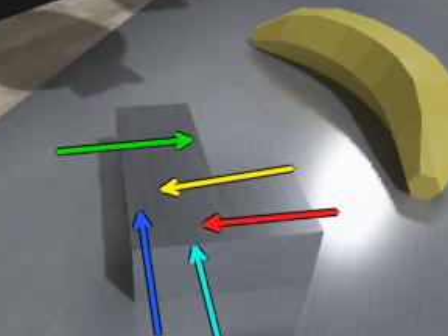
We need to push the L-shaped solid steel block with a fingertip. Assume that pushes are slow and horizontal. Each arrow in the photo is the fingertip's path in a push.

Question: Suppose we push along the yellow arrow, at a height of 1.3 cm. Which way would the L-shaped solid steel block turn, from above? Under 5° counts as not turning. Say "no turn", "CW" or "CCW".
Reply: CCW
